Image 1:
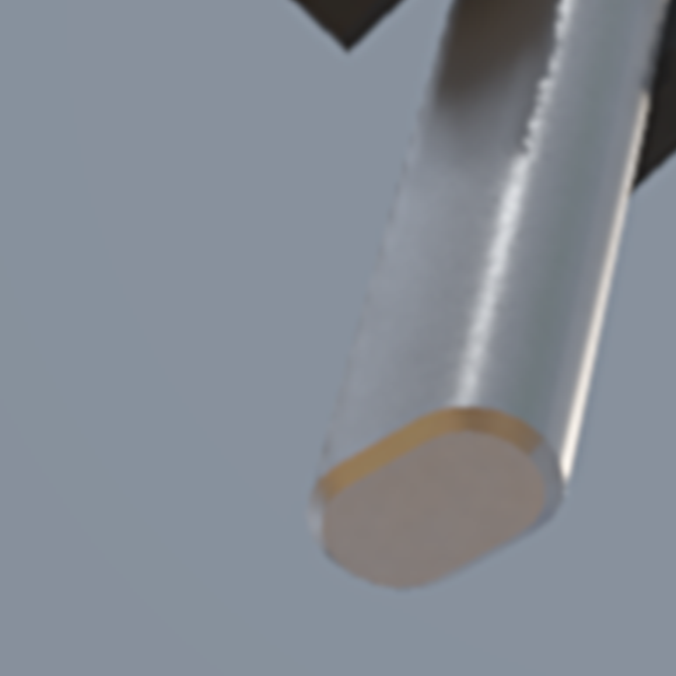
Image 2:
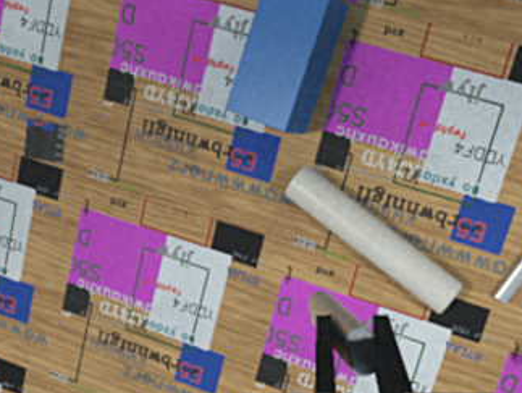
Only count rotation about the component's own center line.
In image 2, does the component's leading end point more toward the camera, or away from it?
Away
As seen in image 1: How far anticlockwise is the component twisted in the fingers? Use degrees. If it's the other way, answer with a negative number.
-10.1
